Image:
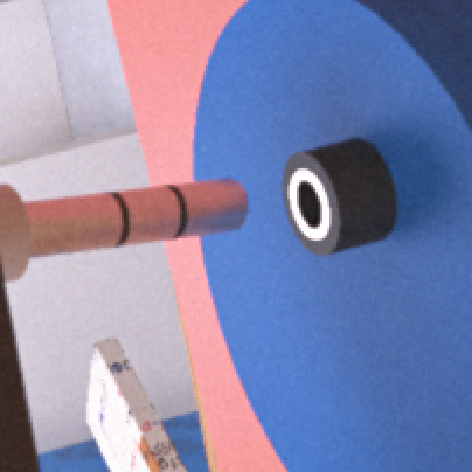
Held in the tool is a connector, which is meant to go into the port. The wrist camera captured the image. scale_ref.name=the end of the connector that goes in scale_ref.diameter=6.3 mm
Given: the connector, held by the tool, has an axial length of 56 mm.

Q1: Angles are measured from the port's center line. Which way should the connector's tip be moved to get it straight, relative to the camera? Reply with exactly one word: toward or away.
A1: toward
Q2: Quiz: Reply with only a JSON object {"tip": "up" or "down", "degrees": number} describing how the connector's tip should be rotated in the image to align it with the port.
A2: {"tip": "up", "degrees": 6}
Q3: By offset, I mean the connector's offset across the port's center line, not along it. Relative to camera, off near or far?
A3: Near
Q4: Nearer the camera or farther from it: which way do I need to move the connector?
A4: Farther from it.
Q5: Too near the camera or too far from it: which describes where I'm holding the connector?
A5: Too near the camera.
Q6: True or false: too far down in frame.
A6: False
